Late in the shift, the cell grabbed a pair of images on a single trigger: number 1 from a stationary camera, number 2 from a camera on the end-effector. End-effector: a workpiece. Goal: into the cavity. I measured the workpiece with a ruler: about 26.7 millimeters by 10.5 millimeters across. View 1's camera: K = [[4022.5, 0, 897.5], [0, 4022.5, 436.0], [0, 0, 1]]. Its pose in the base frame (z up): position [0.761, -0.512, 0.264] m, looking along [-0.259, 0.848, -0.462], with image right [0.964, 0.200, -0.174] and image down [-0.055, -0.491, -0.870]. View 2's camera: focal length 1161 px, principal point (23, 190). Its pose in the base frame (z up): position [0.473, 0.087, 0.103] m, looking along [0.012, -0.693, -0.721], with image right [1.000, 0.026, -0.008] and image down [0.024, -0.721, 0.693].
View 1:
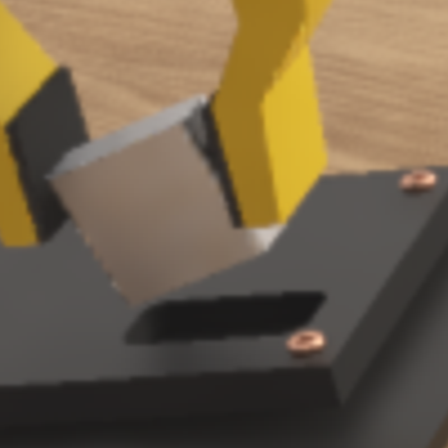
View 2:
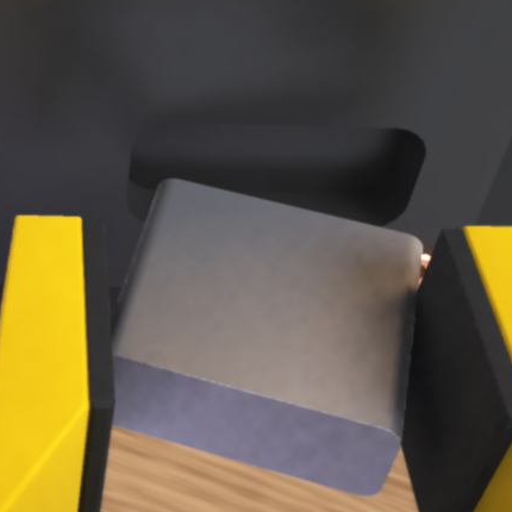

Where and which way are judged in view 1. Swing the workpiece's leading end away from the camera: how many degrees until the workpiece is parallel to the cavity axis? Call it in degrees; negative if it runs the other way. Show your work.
If it were straight, the workpiece would be seen about 67° from end-on
It's seen about 75° from end-on
Its rear end leans 75 - 67 = 8° away from the camera, so its leading end points towards the camera
=> 8
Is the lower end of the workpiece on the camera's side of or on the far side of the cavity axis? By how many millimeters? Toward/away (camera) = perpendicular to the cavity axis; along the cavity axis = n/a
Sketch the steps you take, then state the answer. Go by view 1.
View 1: leading end at (206, 265), cavity at (224, 317)
View 2: leading end at (280, 241), cavity at (272, 178)
Let g be the gap along the axis, d the offset away from view 1's camera, and s the offset to the right in view 1
s ≈ -0.5 mm
In view 1 it looks 8.4 mm out along the axis: 0.92 g + 0.4 d = 8.4
In view 2 it looks 6.5 mm out along the axis: 0.7 g - 0.71 d - 0.1 s = 6.5
Solving: g = 9.2 mm, d = -0.1 mm
=> Camera's side, 0.1 mm
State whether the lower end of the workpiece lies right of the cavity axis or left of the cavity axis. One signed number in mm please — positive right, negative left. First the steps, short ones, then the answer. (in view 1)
Leading end at (206, 265), cavity at (224, 317)
Gap along the axis ≈ 9.2 mm
Pushed straight in, it lands at (221, 318)
Its miss has a component of 3.5 px left
Scale that way ≈ 6.57 px/mm
Offset = 3.5 / 6.57 = 0.5 mm
=> -0.5
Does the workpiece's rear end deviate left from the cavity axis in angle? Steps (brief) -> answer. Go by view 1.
Leading end at (206, 265)
20 mm back along its center line: (136, 157)
If it were straight, that would be at (172, 147)
The difference has a component of 37.3 px left
At about 6.71 px/mm, that's 37.3 / 6.71 = 5.6 mm
Its rear end leans asin(5.6 / 20) = 16° that way, so its leading end points right
=> Yes
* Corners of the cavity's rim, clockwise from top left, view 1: (149, 301), (334, 288), (302, 334), (114, 346)
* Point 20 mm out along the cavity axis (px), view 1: (191, 201)
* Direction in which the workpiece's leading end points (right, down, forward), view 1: [0.46, 0.80, 0.37]
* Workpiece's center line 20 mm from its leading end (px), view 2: (245, 394)
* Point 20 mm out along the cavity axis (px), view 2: (303, 321)
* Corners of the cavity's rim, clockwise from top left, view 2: (134, 121), (435, 129), (399, 230), (122, 223)
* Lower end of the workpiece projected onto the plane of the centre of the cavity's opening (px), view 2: (267, 180)
